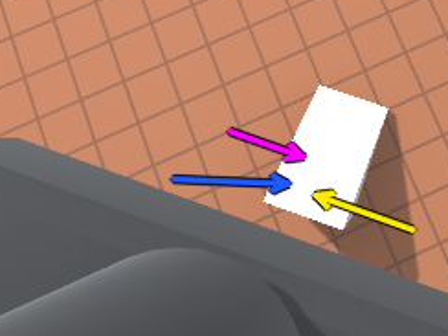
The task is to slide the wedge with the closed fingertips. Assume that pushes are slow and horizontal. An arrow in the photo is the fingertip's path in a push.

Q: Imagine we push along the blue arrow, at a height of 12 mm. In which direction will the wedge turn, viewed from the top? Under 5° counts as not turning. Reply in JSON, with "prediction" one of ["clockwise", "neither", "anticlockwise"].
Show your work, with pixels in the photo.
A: The push goes from [173, 179] to [287, 183].
In the photo, it goes mostly right.
The center of mass is at [327, 165].
The push's line passes below the center of mass.
Pushing right, below the center of mass, turns it counterclockwise.
Answer: {"prediction": "anticlockwise"}
